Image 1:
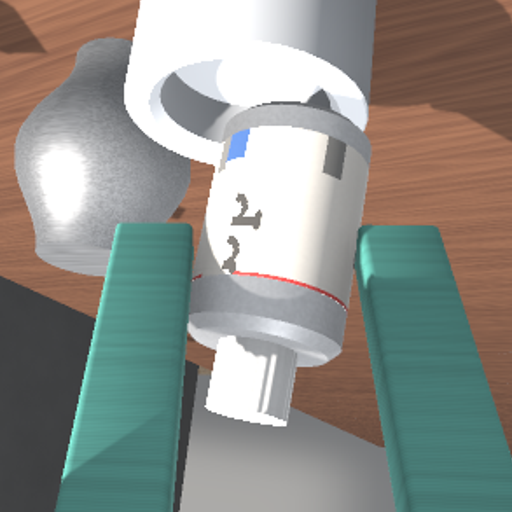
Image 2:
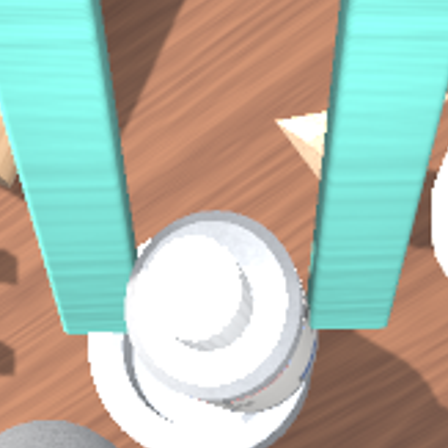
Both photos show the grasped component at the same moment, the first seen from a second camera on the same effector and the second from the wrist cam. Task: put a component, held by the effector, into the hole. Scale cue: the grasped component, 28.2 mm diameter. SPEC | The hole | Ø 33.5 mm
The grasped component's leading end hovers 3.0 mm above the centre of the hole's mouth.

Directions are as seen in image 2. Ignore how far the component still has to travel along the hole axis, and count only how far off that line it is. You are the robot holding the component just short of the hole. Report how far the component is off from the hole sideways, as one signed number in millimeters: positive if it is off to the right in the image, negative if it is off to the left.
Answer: +11.0 mm

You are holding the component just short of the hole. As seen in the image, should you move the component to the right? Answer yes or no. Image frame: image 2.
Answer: No

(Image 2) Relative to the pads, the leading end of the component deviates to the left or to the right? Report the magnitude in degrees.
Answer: right, 10°

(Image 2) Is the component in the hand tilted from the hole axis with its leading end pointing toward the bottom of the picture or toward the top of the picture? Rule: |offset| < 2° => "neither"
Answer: neither
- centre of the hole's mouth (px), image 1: (243, 115)
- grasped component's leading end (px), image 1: (297, 135)
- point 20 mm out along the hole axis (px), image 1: (230, 209)
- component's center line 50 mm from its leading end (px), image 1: (250, 388)
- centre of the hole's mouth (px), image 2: (198, 346)
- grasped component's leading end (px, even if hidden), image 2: (249, 343)
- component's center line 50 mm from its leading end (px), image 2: (199, 295)
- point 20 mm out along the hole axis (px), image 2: (183, 330)
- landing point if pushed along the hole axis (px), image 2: (250, 345)
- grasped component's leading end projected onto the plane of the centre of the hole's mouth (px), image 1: (299, 121)
